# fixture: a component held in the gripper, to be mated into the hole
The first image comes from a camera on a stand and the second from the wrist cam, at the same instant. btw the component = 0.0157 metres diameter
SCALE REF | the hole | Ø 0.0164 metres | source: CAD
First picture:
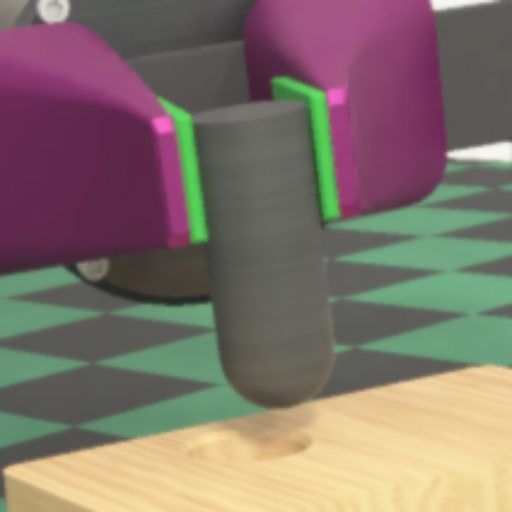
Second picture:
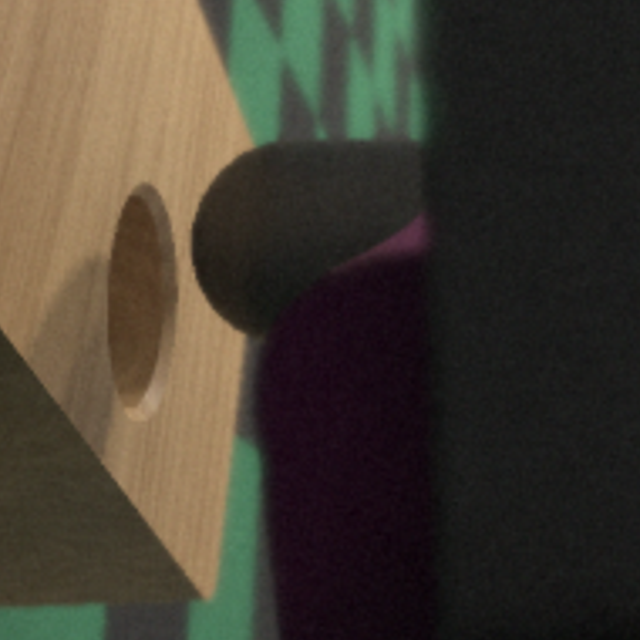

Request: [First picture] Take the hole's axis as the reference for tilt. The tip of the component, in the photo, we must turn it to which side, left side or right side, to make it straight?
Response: left
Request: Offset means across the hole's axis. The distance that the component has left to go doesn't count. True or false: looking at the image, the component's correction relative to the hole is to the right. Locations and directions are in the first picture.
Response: False
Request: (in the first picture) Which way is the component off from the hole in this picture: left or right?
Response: right
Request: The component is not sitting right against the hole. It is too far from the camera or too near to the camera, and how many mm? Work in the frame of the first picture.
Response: Too far from the camera, by 0.9 mm.
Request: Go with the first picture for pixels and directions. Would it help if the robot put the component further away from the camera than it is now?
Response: No
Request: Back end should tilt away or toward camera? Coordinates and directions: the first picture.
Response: away
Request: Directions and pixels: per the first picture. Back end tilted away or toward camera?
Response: toward
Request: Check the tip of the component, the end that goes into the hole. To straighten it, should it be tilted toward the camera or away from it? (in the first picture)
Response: Toward the camera
